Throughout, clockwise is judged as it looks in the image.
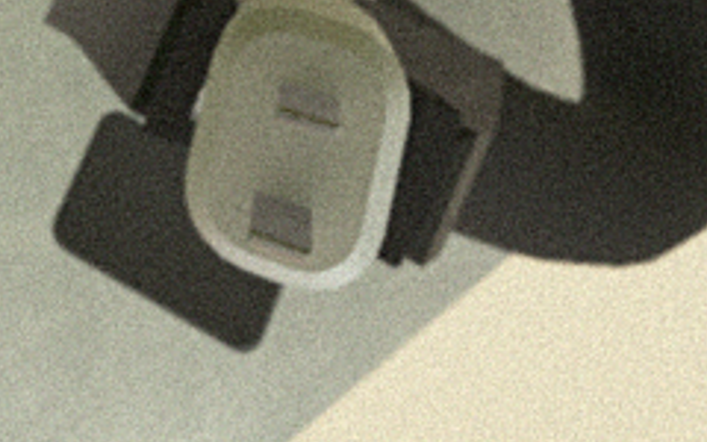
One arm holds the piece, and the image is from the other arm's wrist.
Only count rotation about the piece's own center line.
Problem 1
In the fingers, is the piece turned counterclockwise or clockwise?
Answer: Counterclockwise
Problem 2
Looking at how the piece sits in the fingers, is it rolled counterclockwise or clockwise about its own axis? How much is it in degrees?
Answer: Counterclockwise, 10°
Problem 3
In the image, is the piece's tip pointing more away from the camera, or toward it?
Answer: Toward
